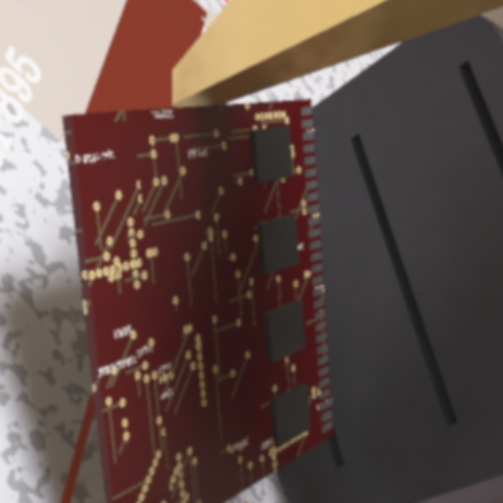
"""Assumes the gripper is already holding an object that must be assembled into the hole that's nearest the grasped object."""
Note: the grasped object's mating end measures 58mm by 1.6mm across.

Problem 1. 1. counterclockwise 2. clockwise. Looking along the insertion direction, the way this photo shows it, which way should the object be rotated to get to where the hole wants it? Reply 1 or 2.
1

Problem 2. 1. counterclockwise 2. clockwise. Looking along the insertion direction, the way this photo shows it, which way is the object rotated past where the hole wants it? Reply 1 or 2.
2

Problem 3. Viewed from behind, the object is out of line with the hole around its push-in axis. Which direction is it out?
Clockwise

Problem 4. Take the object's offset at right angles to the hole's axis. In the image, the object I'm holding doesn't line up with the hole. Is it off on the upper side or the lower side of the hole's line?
lower

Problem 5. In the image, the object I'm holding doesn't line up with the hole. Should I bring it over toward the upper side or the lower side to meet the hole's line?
upper

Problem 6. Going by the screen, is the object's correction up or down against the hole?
The correction is up on the screen.

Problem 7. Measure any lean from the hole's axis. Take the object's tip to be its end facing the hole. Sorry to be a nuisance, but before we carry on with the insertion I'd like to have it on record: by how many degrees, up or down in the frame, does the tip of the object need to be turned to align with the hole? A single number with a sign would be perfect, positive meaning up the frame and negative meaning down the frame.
-16°

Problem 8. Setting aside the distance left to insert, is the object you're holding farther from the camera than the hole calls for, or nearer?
Farther

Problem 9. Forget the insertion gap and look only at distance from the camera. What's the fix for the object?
Move it toward the camera.

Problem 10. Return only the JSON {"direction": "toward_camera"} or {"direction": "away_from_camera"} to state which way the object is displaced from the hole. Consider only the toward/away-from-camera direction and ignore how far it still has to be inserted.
{"direction": "away_from_camera"}

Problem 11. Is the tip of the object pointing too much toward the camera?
No
